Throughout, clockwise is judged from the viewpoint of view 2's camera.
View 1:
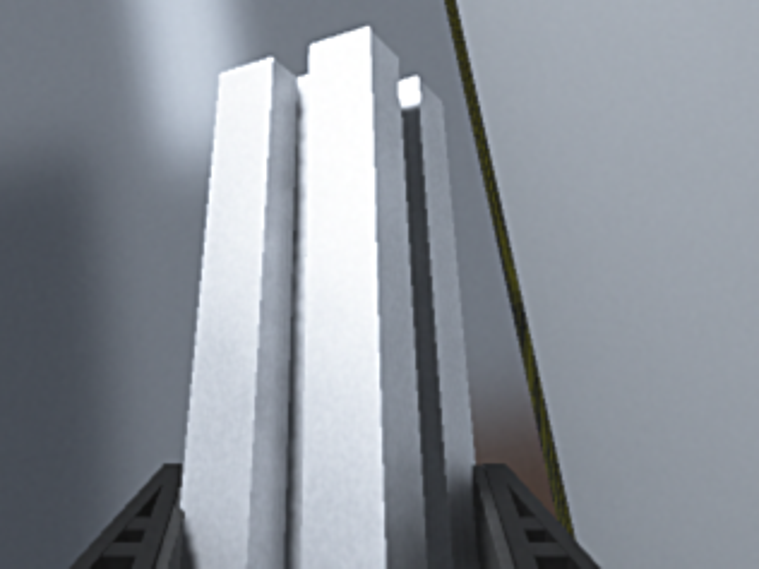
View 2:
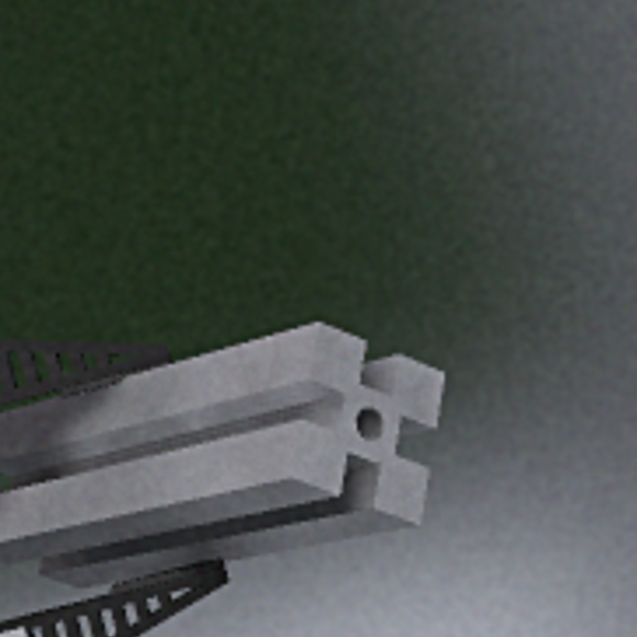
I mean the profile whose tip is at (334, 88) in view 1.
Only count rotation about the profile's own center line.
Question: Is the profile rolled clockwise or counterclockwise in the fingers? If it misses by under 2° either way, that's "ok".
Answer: clockwise
